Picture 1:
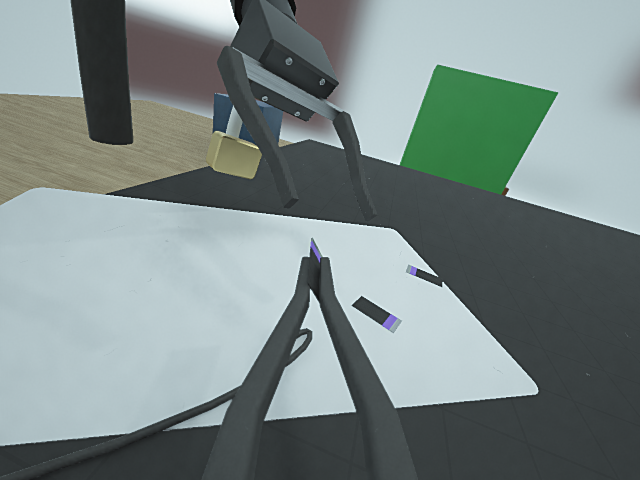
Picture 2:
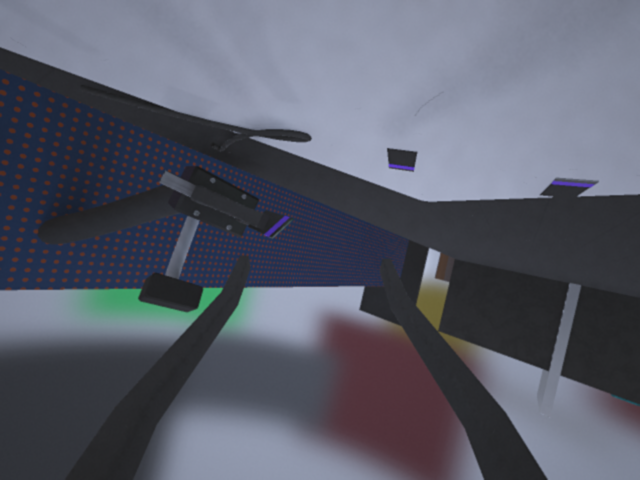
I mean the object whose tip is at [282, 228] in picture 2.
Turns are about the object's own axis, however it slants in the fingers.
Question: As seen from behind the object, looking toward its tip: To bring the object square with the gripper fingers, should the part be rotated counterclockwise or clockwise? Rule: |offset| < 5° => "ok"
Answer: clockwise
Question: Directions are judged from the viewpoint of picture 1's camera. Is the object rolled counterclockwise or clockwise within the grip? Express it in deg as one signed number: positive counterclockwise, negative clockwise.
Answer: 25
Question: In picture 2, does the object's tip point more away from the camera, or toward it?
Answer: toward
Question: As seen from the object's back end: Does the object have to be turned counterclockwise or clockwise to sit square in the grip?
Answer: clockwise
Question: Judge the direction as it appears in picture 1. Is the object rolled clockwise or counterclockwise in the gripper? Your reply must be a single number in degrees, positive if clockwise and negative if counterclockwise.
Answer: -25
